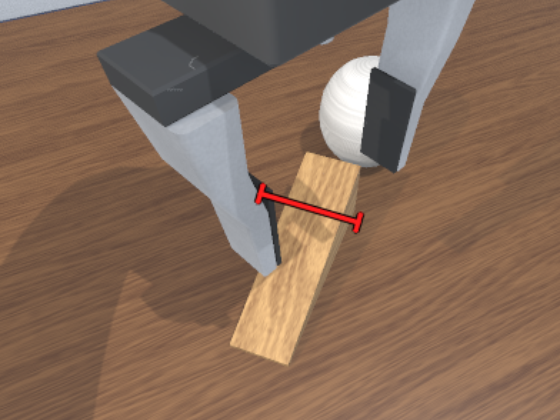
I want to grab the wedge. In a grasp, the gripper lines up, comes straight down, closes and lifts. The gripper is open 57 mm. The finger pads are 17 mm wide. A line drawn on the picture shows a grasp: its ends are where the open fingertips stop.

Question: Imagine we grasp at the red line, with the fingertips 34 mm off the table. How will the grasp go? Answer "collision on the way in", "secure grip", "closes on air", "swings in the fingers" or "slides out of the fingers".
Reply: closes on air
